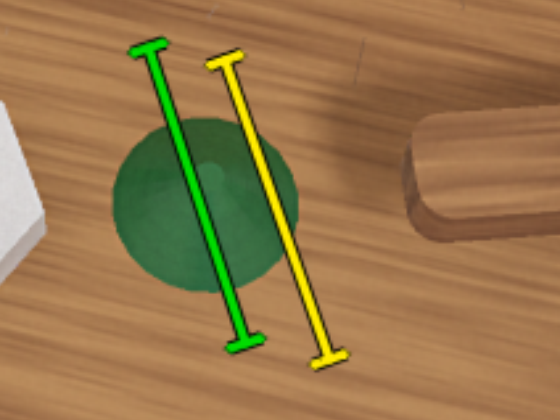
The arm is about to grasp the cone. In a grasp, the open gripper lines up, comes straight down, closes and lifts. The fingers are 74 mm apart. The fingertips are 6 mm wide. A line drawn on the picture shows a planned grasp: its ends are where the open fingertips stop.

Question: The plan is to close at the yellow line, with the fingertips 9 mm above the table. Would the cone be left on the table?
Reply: Yes.
